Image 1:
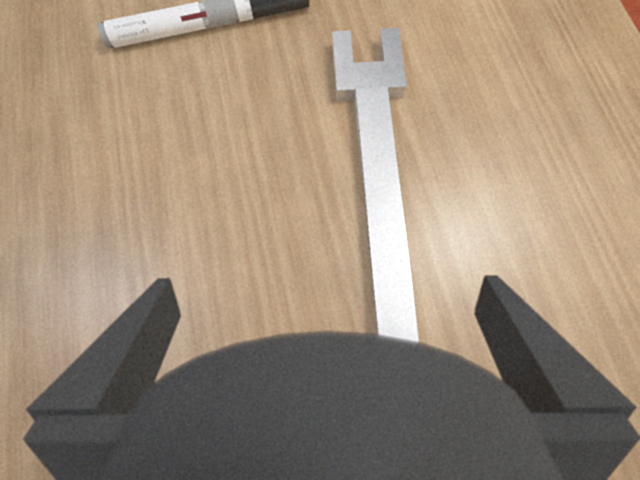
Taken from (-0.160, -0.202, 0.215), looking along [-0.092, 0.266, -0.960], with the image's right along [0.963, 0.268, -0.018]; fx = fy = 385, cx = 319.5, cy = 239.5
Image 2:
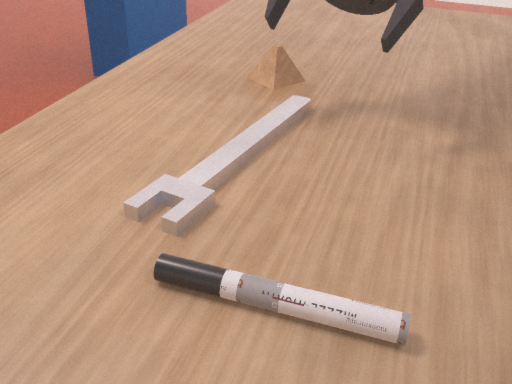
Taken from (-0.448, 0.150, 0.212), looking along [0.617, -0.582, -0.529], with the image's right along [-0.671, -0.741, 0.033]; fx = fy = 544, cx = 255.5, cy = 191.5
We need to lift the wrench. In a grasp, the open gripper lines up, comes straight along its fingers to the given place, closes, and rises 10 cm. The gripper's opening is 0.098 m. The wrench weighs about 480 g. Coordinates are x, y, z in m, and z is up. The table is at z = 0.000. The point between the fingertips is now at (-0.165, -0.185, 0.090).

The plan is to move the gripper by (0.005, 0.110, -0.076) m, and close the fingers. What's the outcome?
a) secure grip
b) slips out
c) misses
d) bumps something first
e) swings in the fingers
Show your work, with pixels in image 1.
Open fingertips: (300, 136) and (467, 134)
Their height above the table: 0.014 m
Way in: clear.
The fingers overlap it by 0.006 m from their tips.
Width at the pads: 0.020 m
Once gripped, the pads press on it head-on.
Weight: about 480 g
Center of mass: (380, 183)
The pads can hold that.
Answer: a
